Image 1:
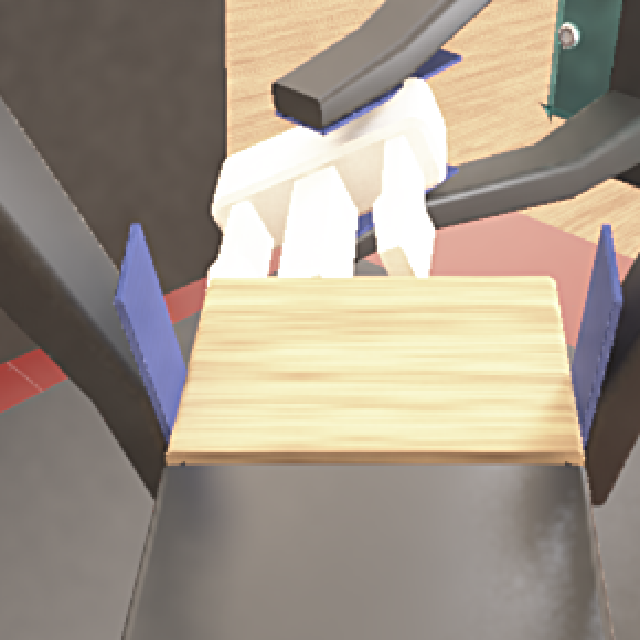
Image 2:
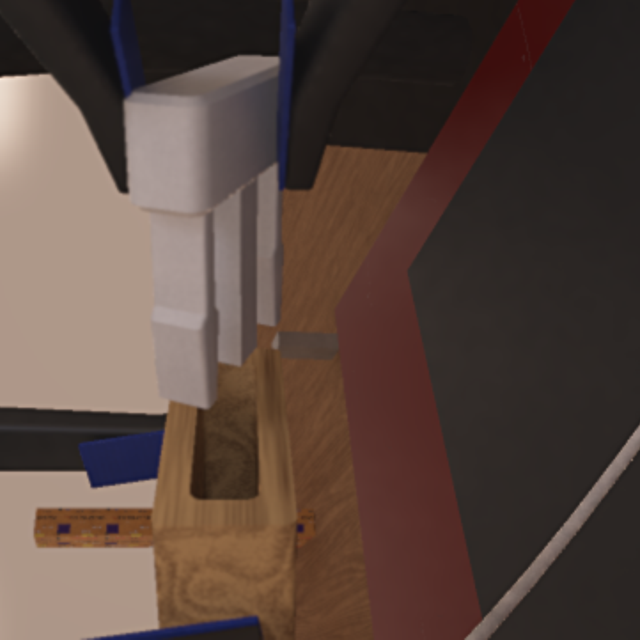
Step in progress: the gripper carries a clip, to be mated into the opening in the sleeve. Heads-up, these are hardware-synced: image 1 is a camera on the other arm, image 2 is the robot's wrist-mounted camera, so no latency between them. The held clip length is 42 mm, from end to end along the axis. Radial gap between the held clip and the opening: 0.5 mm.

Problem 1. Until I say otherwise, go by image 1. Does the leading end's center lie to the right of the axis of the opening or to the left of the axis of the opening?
left
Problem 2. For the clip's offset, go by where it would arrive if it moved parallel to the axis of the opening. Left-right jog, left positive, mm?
-9 mm
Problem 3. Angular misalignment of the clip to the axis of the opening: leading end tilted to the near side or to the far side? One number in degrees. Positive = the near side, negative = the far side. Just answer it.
0
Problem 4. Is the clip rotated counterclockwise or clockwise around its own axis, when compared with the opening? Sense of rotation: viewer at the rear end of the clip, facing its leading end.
clockwise
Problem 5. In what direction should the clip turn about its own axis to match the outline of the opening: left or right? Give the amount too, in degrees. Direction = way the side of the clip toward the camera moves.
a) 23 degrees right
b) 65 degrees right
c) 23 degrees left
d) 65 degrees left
a
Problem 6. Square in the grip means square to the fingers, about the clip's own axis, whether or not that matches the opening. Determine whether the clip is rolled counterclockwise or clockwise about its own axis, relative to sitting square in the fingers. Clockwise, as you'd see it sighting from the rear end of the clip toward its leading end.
clockwise
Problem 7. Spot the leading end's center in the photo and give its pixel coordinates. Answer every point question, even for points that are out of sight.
[312, 308]
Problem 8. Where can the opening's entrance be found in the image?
[383, 337]
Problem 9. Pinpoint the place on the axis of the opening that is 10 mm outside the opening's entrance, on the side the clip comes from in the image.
[385, 289]
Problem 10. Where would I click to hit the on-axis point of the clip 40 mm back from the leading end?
[331, 154]
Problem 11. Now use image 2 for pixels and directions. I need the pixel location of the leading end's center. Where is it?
[225, 353]
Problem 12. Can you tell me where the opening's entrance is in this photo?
[226, 421]
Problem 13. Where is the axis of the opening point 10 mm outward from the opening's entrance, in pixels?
[225, 359]
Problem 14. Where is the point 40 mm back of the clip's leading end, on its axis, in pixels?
[221, 87]
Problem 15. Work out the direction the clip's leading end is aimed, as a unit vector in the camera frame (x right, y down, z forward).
[0.01, 0.94, 0.34]
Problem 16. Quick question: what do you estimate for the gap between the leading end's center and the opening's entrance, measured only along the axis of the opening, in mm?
6 mm
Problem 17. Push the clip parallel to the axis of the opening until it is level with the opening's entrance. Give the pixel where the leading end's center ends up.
[226, 385]
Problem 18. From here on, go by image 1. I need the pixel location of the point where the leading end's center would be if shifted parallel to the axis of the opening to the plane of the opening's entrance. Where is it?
[309, 335]
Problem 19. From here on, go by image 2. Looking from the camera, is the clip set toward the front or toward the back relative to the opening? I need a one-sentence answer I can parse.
It is set toward the back.
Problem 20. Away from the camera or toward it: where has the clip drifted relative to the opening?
Away from it
